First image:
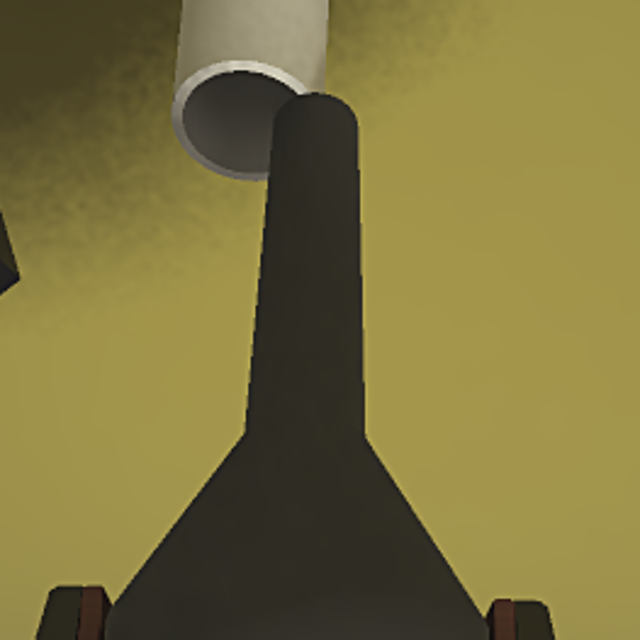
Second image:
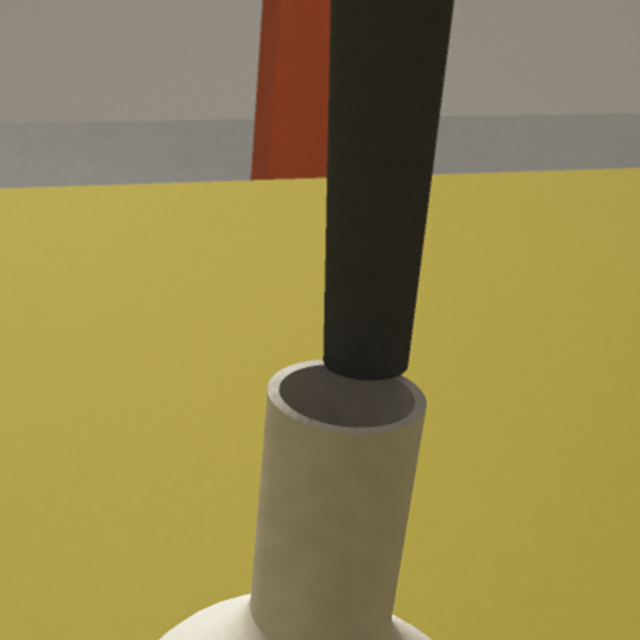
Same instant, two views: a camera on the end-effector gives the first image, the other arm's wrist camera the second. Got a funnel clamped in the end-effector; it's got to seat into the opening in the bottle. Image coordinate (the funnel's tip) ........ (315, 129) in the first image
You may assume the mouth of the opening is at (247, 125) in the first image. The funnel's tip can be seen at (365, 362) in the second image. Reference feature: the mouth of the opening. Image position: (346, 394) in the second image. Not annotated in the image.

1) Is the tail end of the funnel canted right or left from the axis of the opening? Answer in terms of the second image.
Left

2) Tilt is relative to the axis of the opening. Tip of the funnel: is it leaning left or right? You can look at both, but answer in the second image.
Right.

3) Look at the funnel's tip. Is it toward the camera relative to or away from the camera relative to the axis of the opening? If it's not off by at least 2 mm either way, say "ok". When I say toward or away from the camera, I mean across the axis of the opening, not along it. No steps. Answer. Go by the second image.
Away

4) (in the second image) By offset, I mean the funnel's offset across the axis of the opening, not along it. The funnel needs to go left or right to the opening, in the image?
Left

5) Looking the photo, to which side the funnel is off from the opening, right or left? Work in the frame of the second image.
Right
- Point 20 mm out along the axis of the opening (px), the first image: (238, 247)
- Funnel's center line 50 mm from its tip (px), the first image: (304, 447)
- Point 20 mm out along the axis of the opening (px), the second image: (364, 248)
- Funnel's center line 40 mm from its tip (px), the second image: (387, 59)
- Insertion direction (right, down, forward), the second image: [-0.05, 0.88, 0.47]
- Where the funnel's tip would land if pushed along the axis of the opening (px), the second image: (365, 365)
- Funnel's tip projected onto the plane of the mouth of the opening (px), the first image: (315, 126)

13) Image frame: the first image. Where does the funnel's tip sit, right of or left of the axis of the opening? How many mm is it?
Right, 9.4 mm

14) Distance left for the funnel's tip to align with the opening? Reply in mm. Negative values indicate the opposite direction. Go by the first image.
9.4
